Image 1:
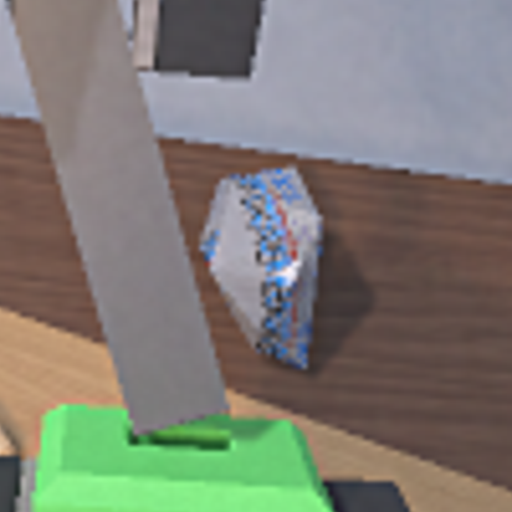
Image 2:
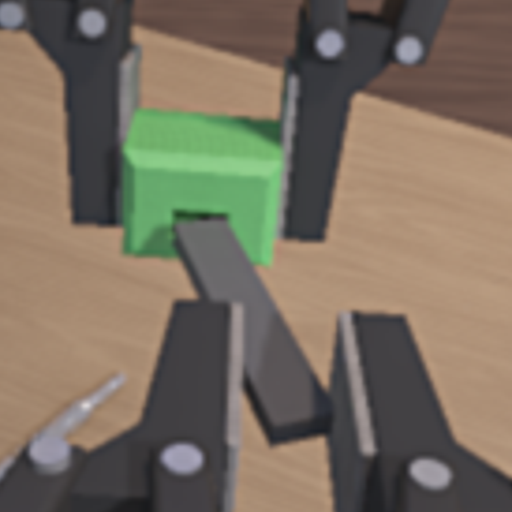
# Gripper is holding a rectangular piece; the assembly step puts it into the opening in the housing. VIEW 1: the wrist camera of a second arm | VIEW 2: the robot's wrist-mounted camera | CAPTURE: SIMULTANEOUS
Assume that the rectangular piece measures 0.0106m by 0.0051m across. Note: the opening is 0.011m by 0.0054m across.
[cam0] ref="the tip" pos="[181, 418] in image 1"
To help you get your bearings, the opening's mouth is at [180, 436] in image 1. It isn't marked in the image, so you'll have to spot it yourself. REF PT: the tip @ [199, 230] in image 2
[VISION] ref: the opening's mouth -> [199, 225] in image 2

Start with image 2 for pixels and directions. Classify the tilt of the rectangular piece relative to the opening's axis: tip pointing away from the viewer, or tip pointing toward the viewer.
Toward
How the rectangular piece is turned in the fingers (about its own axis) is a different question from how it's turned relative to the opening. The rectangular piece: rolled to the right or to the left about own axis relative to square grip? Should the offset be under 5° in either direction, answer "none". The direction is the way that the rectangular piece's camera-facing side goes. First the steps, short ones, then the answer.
Across its tip, its midline runs from [172, 233] to [224, 227]
Square in the fingers, that would run from [172, 234] to [224, 227]
So it's rolled about 1° to the right
So: none
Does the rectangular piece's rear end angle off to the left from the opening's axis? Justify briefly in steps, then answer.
Tip at [199, 230]
50 mm back along its center line: [293, 409]
If it were straight, that would be at [180, 391]
The difference has a component of 116.2 px to the right
At about 6.59 px/mm, that's 116.2 / 6.59 = 17.6 mm
Its rear end leans asin(17.6 / 50) = 21° that way, so its tip points to the left
So: No
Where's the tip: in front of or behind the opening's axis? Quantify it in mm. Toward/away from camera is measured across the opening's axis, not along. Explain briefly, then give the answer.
Image 2: tip at [199, 230], opening at [199, 225]
Image 1: tip at [181, 418], opening at [180, 436]
Let g be the gap along the axis, d the offset away from image 2's camera, and s the offset to the right in image 2
s ≈ 0.1 mm
In image 2 it looks 1.1 mm out along the axis: 0.48 g + 0.88 d = 1.1
In image 1 it looks 2.0 mm out along the axis: 0.93 g + 0.38 d - 0.02 s = 2.0
Solving: g = 2.1 mm, d = 0.1 mm
So: 0.1 mm behind
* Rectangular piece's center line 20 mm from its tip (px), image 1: [131, 242]
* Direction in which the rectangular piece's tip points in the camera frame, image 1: [0.27, 0.94, 0.23]
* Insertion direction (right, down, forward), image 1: [-0.09, 0.94, 0.32]
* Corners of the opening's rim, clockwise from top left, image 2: [172, 210], [228, 215], [226, 239], [170, 235]
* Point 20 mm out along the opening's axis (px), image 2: [193, 278]
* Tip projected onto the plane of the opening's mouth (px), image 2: [199, 225]
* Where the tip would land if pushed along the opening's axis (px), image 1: [179, 436]
